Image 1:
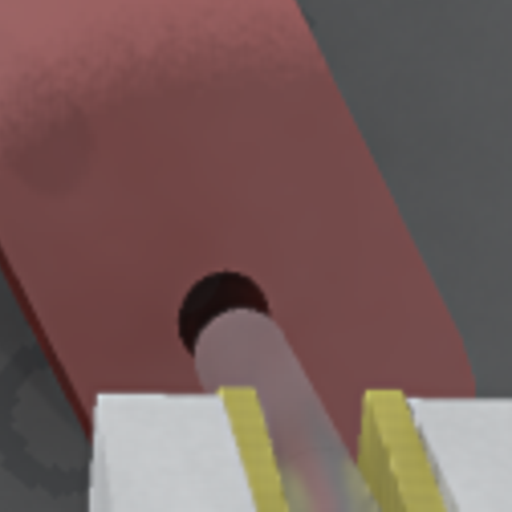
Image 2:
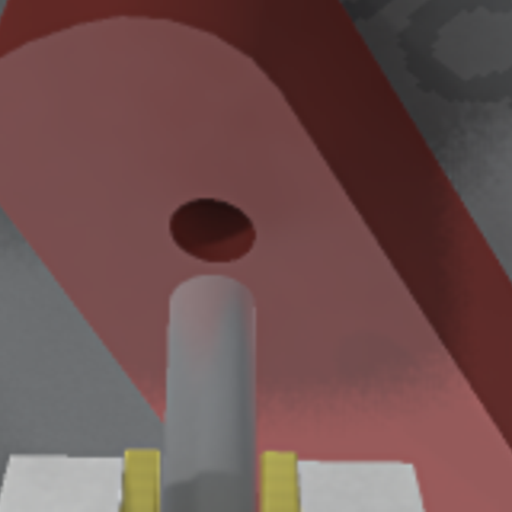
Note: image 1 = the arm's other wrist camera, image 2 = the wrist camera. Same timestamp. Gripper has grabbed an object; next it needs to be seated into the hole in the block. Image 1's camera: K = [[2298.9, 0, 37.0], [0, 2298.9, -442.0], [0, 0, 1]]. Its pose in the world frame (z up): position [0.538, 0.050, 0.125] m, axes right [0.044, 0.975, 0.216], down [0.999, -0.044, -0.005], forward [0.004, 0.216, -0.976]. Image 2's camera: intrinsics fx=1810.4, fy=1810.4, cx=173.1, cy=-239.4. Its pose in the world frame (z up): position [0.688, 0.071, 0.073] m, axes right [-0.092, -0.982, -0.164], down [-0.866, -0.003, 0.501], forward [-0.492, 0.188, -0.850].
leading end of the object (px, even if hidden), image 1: [240, 354]
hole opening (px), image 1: [223, 319]
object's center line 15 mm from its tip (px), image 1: [282, 441]
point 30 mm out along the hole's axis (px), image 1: [384, 492]
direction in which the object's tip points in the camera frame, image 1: [-0.08, 0.01, 1.00]
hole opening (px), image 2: [212, 231]
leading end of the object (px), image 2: [212, 301]
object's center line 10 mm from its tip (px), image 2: [211, 415]
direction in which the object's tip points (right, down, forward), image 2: [0.03, -0.50, 0.86]
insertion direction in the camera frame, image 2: [0.16, -0.50, 0.85]
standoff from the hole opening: 7 mm
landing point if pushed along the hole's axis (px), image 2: [225, 231]
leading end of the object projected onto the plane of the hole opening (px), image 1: [209, 320]
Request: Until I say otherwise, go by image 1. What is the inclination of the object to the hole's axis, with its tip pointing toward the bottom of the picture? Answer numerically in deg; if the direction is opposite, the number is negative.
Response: 0
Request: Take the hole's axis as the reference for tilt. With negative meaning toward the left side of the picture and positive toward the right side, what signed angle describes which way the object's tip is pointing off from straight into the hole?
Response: +8°
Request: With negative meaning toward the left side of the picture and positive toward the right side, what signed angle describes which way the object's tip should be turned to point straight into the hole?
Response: -8°
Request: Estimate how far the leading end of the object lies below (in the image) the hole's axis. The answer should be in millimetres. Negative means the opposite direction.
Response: 0
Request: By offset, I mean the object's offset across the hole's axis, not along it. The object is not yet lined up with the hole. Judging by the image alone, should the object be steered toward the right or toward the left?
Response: Toward the right
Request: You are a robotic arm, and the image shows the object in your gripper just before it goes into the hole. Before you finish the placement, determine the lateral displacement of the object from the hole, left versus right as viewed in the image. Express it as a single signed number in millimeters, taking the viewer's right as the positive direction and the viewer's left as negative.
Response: -1 mm
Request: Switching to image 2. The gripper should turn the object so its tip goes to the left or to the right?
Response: So the tip goes to the right.
